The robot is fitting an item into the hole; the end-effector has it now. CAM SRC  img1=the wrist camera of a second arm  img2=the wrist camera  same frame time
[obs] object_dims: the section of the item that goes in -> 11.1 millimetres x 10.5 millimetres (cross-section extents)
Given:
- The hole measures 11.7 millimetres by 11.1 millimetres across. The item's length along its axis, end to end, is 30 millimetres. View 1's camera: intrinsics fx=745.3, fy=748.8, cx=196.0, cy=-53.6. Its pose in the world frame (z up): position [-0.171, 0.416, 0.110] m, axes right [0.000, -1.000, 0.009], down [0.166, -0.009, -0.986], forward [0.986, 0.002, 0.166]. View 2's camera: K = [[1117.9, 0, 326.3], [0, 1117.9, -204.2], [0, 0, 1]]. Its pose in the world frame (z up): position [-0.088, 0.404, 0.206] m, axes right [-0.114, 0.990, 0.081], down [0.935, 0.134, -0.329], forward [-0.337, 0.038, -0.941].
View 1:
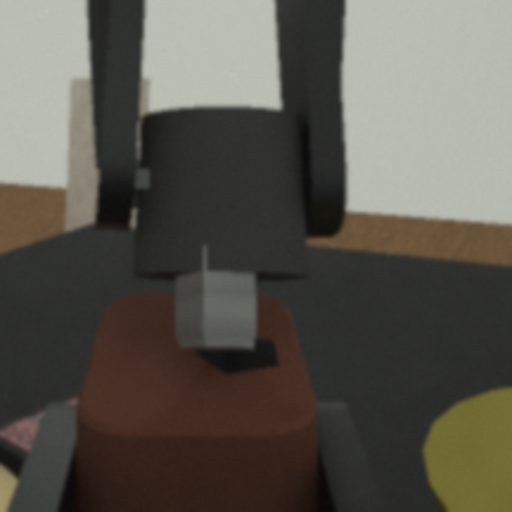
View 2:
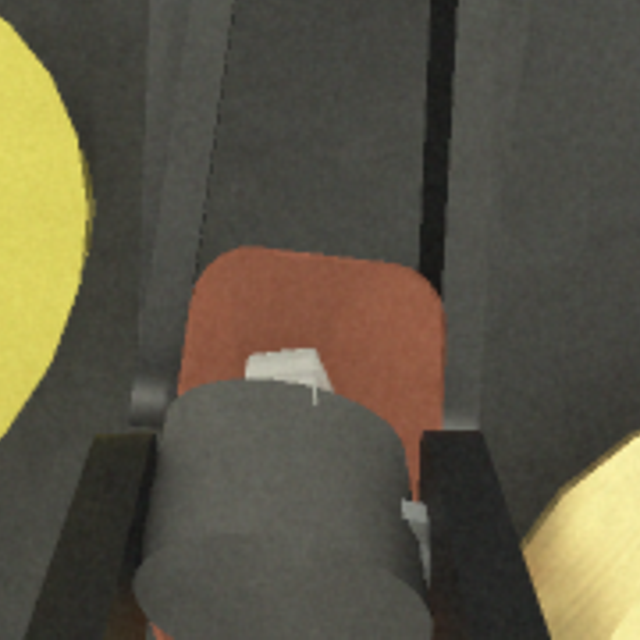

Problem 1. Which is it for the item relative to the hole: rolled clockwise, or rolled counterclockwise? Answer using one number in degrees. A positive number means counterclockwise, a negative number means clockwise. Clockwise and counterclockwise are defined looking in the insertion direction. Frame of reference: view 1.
-4

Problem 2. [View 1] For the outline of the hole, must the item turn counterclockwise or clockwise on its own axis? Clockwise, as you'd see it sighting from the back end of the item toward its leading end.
Counterclockwise

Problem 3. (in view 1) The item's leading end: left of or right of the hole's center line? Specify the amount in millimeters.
Left, 2.5 mm

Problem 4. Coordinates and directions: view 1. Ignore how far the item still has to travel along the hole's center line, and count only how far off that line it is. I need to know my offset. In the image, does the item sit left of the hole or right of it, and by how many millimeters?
Left of it, 2.5 mm

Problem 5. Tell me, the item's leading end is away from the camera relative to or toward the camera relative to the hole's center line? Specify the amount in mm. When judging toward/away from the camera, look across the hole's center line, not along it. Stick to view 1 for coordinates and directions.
Toward, 4.5 mm

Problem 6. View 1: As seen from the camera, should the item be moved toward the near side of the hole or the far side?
far

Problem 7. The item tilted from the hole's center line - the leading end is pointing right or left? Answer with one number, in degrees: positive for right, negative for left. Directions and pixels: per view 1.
0

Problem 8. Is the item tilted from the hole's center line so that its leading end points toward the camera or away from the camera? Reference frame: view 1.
Toward

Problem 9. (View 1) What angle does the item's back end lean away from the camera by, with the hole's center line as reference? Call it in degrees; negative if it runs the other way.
27

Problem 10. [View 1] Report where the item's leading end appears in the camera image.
(219, 348)

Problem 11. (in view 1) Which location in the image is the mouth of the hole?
(239, 352)

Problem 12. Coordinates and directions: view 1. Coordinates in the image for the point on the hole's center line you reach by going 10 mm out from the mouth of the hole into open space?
(239, 275)

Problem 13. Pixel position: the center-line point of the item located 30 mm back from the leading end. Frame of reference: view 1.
(219, 118)

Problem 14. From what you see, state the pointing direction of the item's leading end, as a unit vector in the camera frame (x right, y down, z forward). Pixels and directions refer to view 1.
[-0.01, 0.86, -0.51]

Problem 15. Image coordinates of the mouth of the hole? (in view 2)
(254, 431)

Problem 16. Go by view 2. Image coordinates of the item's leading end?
(286, 389)

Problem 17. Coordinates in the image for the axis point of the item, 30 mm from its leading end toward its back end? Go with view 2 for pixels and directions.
(283, 606)

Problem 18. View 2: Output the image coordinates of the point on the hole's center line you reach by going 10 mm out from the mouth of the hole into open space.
(258, 441)

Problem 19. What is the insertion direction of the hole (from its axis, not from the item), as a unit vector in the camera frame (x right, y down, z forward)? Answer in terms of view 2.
[-0.10, 0.42, 0.90]

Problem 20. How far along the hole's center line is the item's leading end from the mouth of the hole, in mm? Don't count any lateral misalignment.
2.6 mm

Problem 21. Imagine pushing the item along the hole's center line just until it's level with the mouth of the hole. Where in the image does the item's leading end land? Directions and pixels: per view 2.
(285, 387)

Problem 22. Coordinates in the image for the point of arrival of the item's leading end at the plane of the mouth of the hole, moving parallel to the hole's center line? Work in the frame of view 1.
(219, 368)

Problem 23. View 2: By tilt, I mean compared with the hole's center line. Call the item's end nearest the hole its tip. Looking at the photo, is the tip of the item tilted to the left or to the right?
To the right.
